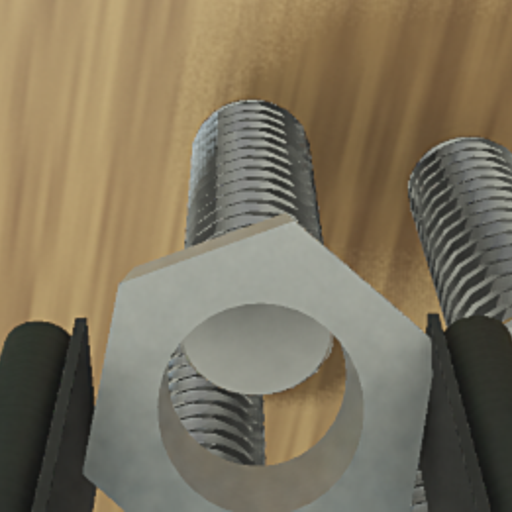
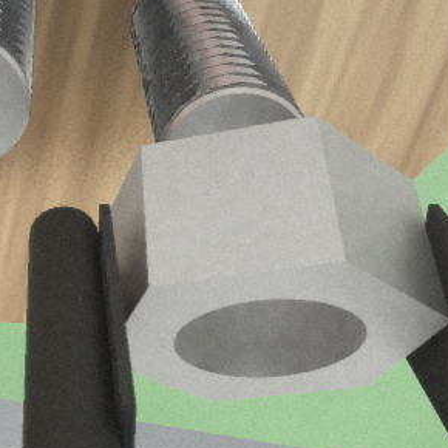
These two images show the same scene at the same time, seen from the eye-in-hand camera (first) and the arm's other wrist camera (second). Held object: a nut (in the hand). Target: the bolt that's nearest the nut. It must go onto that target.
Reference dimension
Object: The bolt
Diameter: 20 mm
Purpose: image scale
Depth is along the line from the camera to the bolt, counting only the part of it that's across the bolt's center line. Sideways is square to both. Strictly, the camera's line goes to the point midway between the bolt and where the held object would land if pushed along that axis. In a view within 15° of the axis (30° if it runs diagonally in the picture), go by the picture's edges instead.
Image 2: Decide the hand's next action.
Tilt the nut's rear end 11° right and 25° toward the camera, pivoting on its leading end. Move the nut 1 mm right and 1 mm toward the camera. Then slide it straight on.
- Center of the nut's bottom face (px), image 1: x=257, y=374
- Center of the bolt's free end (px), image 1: x=256, y=334
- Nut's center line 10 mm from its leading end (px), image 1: x=259, y=393
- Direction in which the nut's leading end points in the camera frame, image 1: [0.01, 0.11, 0.99]
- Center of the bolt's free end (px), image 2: x=236, y=157
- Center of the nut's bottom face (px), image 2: x=249, y=205
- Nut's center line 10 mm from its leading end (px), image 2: x=260, y=282
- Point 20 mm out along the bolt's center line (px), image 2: x=270, y=246
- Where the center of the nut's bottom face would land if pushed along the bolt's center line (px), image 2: x=235, y=167
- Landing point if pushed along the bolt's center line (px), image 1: x=255, y=324
